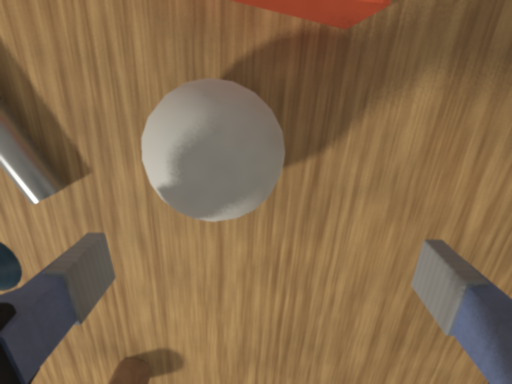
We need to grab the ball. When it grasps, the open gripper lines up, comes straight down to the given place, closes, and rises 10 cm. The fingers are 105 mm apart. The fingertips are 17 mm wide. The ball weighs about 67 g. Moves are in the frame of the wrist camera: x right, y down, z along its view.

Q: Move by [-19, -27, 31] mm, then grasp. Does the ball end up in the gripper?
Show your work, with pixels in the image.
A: Open fingertips: [105, 182] and [334, 186]
Their height above the table: 30 mm
Way in: clear.
The fingers overlap it by 29 mm from their tips.
Width at the pads: 57 mm
Once gripped, the pads press on it about 10° from head-on.
Weight: about 67 g
Center of mass: [215, 152], 15 mm horizontally from the middle of where it's gripped
The pads can hold that.
Answer: Yes.

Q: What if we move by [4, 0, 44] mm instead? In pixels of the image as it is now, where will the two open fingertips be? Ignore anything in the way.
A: [164, 236] and [373, 240]

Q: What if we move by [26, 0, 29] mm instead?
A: [202, 241] and [437, 246]
